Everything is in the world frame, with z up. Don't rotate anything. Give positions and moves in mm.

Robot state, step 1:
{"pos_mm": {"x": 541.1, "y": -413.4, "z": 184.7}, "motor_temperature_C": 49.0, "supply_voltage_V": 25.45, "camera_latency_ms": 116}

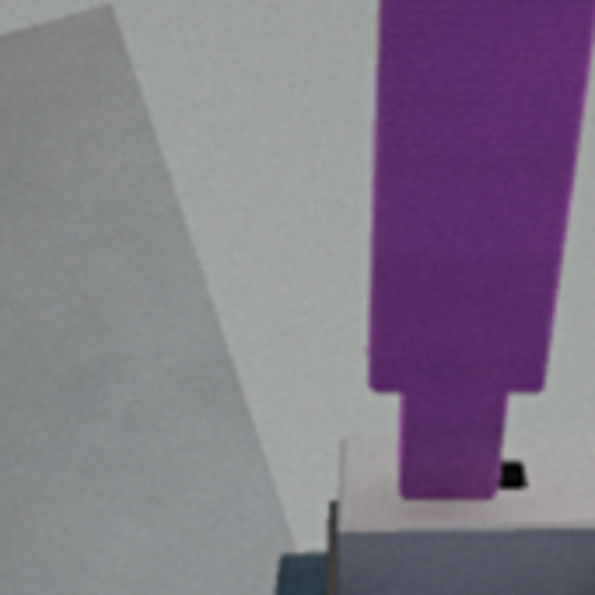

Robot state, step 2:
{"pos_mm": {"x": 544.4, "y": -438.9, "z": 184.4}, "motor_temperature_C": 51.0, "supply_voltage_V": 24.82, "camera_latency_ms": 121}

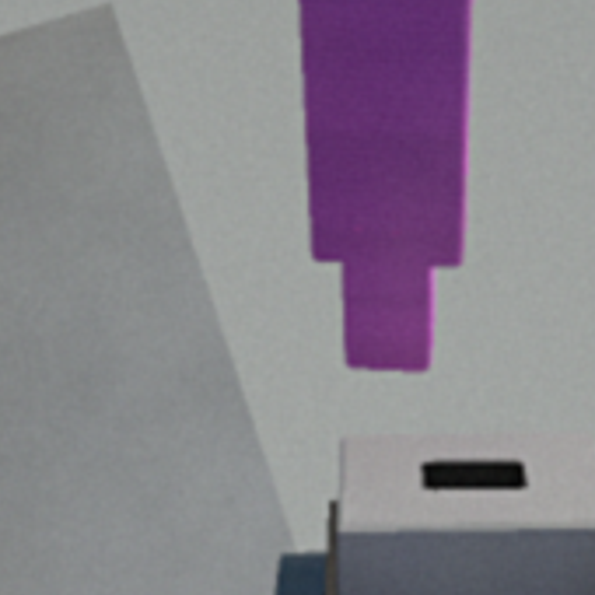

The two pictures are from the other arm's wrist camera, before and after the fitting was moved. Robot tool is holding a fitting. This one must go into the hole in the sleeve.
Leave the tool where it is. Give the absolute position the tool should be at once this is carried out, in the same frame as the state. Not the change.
{"x": 544.4, "y": -438.9, "z": 184.4}
